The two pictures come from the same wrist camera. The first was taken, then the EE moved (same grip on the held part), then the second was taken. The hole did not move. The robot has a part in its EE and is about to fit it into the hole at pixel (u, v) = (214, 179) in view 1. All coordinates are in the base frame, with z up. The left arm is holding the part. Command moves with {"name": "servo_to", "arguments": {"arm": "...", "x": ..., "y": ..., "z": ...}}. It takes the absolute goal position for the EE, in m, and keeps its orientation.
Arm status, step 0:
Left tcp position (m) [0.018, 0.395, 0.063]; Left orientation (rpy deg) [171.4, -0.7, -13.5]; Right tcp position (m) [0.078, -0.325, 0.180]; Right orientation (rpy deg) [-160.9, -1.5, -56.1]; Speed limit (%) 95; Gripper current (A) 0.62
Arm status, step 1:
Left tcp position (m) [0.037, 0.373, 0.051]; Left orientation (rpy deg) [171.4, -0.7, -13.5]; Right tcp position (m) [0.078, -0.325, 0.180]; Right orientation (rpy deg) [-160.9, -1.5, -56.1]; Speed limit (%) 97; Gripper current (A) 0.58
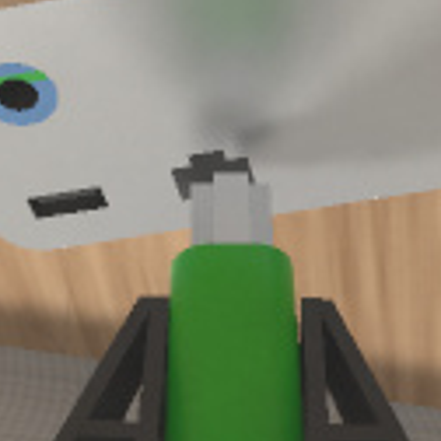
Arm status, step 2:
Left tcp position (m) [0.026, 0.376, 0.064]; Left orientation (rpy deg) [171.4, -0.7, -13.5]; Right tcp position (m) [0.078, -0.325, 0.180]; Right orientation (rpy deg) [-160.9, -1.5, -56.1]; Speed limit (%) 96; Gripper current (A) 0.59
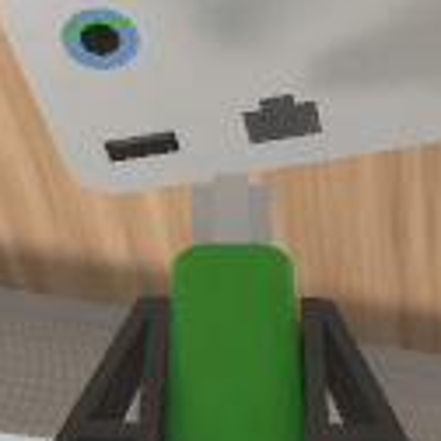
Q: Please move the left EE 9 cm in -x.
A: {"name": "servo_to", "arguments": {"arm": "left", "x": -0.064, "y": 0.376, "z": 0.064}}

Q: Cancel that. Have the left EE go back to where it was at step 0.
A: {"name": "servo_to", "arguments": {"arm": "left", "x": 0.018, "y": 0.395, "z": 0.063}}
